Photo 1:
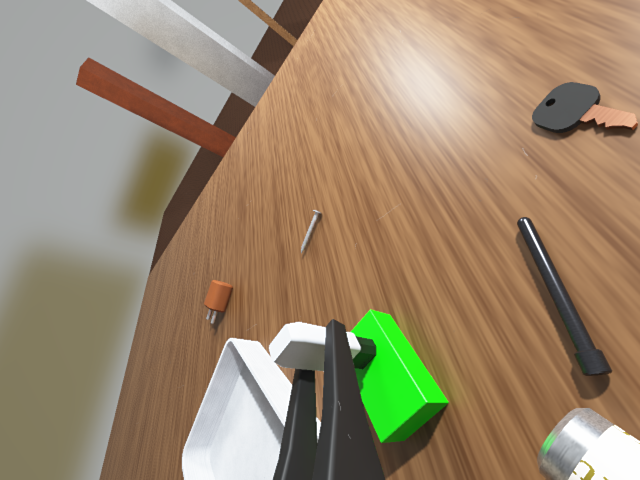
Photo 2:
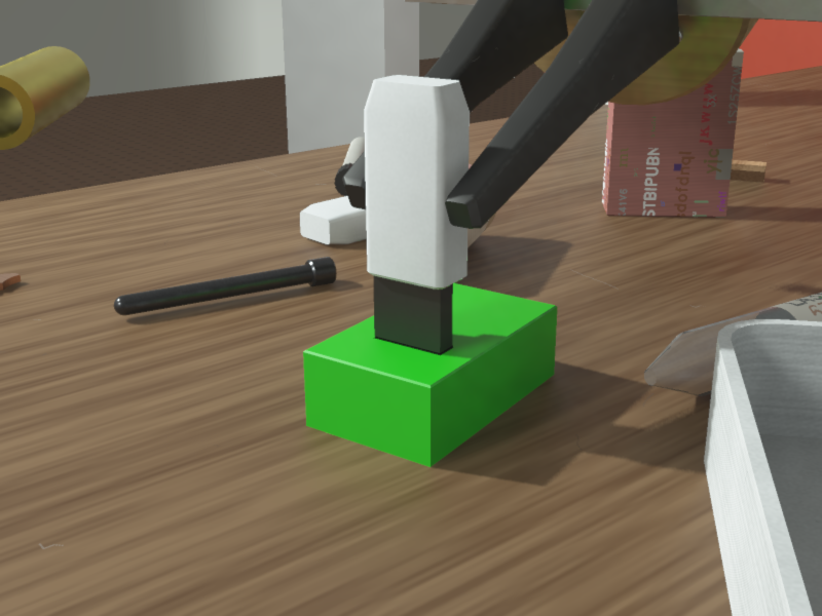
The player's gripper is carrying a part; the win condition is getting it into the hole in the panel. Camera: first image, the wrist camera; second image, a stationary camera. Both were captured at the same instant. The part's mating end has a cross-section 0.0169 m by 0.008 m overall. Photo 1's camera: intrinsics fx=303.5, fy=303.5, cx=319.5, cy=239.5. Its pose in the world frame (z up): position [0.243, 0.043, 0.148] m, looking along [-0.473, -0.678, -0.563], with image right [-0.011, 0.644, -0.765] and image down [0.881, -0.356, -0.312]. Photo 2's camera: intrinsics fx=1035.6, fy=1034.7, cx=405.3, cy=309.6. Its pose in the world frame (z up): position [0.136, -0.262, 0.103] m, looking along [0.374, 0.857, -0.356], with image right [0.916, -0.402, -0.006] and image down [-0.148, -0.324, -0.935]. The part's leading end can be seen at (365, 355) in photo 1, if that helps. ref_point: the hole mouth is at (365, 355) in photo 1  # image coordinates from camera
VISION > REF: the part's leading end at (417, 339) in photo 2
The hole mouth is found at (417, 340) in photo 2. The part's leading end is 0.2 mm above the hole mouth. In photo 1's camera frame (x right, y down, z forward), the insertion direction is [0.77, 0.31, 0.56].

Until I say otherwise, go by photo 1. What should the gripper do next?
It's lined up and straight, so push it straight in.
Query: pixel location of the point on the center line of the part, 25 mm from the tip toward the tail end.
(331, 350)
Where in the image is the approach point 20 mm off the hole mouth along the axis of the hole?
(338, 351)
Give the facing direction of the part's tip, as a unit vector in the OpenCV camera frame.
[0.77, 0.31, 0.56]
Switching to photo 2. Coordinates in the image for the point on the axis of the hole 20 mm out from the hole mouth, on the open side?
(417, 251)
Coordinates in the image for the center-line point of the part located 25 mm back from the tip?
(416, 227)
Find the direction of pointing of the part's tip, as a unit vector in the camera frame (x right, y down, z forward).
[0.01, 0.93, 0.36]
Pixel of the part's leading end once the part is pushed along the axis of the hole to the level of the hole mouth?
(417, 340)
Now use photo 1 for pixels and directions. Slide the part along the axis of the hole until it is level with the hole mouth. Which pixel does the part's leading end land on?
(366, 355)
